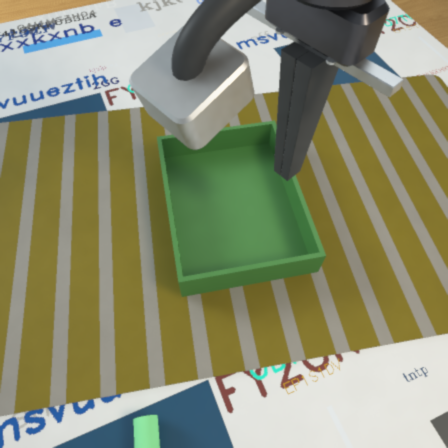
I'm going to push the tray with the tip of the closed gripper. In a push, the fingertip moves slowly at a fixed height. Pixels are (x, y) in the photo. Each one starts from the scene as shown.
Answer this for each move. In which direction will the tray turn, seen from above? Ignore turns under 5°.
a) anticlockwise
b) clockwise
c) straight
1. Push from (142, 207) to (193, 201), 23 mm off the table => c
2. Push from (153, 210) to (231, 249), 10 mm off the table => a
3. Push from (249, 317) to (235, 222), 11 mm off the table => c
